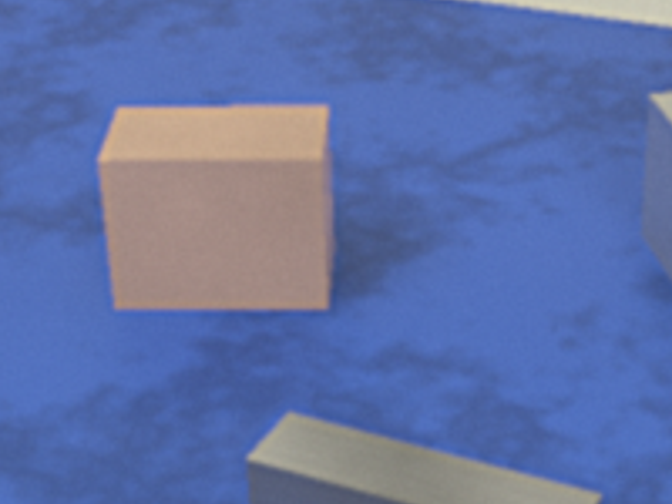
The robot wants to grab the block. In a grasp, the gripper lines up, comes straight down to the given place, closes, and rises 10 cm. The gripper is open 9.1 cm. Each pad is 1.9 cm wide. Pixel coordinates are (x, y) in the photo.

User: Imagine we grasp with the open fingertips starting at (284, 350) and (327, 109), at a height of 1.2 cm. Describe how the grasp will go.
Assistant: It's held firmly, and lifts cleanly.
